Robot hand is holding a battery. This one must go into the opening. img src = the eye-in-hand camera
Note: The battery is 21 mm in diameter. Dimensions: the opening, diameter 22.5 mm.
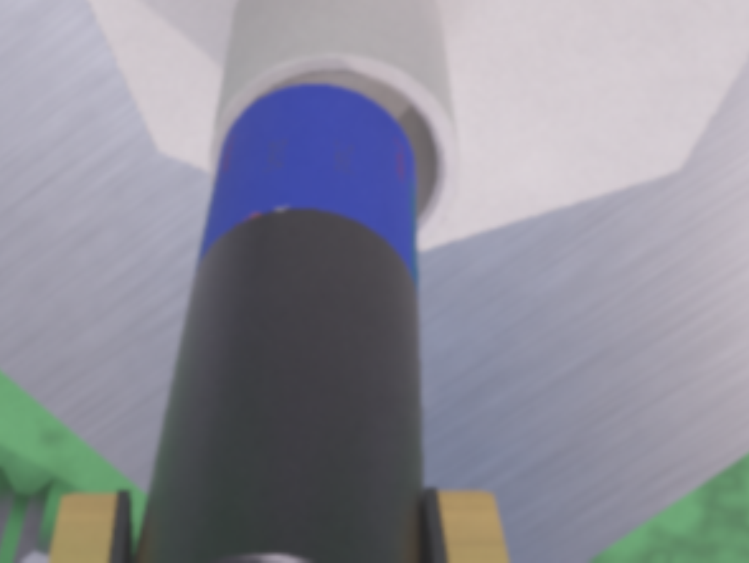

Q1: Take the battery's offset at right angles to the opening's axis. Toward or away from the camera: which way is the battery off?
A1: Toward the camera
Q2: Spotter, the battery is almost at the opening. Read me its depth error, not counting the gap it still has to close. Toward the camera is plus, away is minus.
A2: +1.1 mm
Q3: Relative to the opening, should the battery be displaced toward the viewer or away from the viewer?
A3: Away from the viewer
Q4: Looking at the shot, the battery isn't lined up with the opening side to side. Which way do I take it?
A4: Right
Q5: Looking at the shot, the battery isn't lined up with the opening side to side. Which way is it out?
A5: Left
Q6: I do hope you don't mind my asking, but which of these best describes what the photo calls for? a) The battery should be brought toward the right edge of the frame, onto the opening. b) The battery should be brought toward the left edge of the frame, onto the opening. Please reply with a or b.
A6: a
